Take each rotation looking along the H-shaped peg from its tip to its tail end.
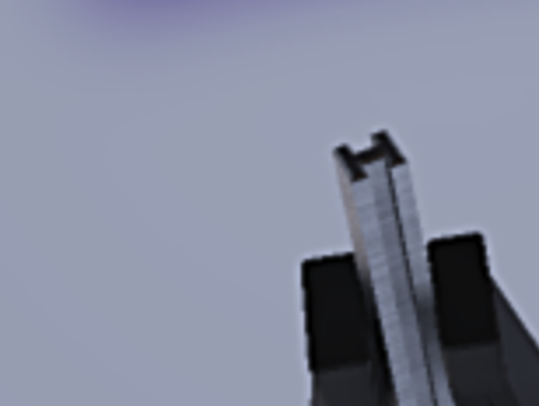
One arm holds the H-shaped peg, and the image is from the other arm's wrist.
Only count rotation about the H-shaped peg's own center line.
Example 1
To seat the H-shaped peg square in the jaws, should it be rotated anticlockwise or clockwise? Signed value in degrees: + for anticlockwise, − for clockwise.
-17.9
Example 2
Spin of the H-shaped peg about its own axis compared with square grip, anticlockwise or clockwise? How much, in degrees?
17.9° anticlockwise
